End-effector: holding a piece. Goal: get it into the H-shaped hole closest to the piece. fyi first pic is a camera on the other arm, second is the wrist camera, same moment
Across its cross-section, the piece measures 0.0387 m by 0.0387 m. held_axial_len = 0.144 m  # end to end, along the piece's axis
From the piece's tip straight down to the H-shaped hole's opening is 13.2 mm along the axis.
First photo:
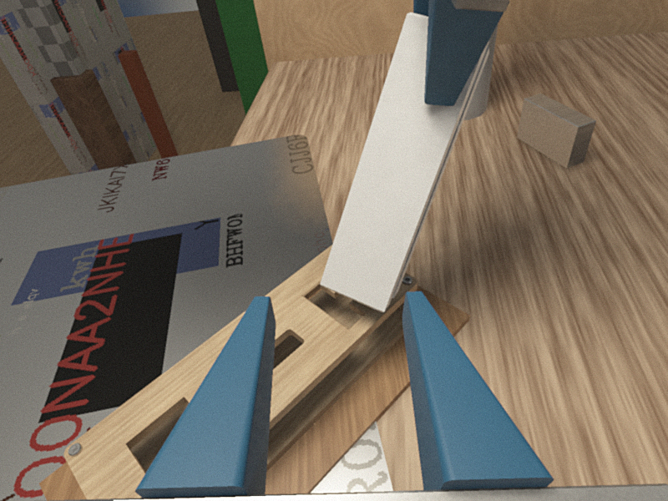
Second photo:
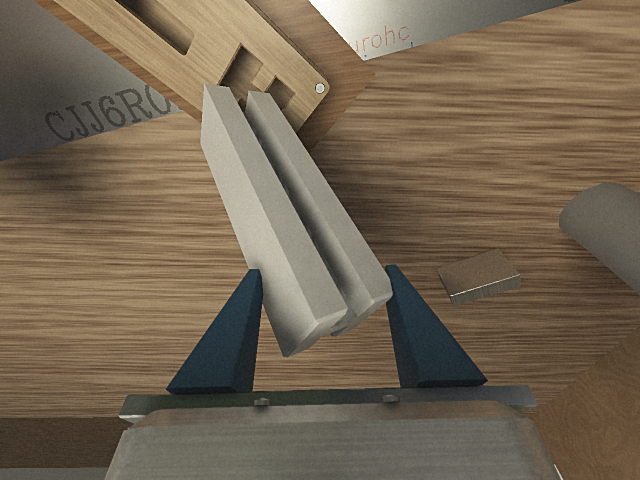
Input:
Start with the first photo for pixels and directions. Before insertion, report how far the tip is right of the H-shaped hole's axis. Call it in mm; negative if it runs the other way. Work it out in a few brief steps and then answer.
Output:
Tip at (360, 289), H-shaped hole at (347, 292)
Gap along the axis ≈ 13.2 mm
Pushed straight in, it lands at (361, 304)
Its miss has a component of 12.9 px right
Scale that way ≈ 1.62 px/mm
Offset = 12.9 / 1.62 = 8.0 mm
So: 8.0
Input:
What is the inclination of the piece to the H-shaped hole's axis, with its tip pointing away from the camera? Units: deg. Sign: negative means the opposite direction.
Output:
-24
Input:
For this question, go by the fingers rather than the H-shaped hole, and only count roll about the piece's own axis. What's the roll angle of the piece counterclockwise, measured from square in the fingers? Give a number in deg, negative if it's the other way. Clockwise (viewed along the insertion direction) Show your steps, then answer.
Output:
Across its tip, its midline runs from (332, 278) to (388, 302)
Square in the fingers, that would run from (331, 282) to (388, 296)
So it's rolled about 25° clockwise
So: -25
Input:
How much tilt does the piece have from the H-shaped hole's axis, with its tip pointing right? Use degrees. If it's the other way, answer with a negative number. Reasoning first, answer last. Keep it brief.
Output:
Tip at (360, 289)
50 mm back along its center line: (388, 210)
If it were straight, that would be at (353, 224)
The difference has a component of 38.6 px right
At about 1.88 px/mm, that's 38.6 / 1.88 = 20.5 mm
Its back end leans asin(20.5 / 50) = 24° that way, so its tip points left
So: -24
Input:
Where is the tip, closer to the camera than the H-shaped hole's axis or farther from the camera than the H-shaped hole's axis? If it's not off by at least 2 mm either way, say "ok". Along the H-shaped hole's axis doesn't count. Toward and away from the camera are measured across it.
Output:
Closer
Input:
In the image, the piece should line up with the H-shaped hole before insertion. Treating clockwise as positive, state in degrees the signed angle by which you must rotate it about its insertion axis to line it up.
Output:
+22°
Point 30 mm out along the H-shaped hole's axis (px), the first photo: (342, 257)
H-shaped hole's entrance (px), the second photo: (251, 97)
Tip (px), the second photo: (233, 117)
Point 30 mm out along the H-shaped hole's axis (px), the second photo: (241, 107)
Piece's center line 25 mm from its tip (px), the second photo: (246, 142)
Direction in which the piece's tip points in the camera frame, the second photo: [-0.44, -0.78, 0.44]
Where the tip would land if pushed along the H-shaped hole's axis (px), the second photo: (238, 113)
